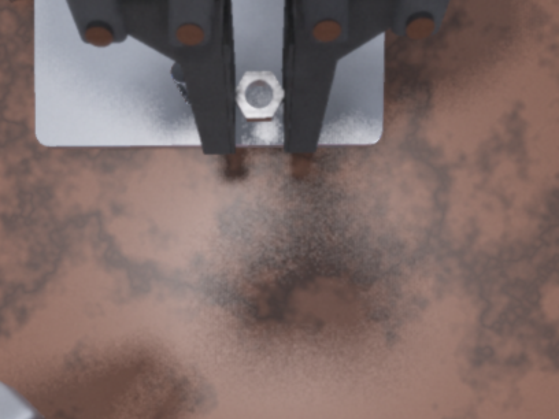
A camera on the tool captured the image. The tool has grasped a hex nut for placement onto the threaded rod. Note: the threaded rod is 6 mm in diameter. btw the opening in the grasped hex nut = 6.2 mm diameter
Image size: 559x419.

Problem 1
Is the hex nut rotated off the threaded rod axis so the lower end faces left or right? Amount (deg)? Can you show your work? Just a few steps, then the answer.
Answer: Lower end at (259, 100)
10 mm back along its center line: (258, 87)
If it were straight, that would be at (257, 88)
The difference has a component of 1.4 px right
At about 4.84 px/mm, that's 1.4 / 4.84 = 0.3 mm
Its top leans asin(0.3 / 10) = 2° that way, so its lower end points left
Answer: Left, 2°
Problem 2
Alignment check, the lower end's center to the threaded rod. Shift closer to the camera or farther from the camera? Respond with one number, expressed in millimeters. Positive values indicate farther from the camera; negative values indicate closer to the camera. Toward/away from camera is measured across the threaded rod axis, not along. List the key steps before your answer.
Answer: Lower end at (259, 100), threaded rod at (182, 71)
Gap along the axis ≈ 8.8 mm
Pushed straight on, it lands at (260, 110)
Its miss has a component of 61.9 px closer to the camera
Scale that way ≈ 4.27 px/mm
Offset = 61.9 / 4.27 = 14.5 mm
Answer: 14.5
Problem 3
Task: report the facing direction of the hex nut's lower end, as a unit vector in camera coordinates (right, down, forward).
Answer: [0.04, -0.04, 1.00]
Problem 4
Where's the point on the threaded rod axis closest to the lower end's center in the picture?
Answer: (177, 59)
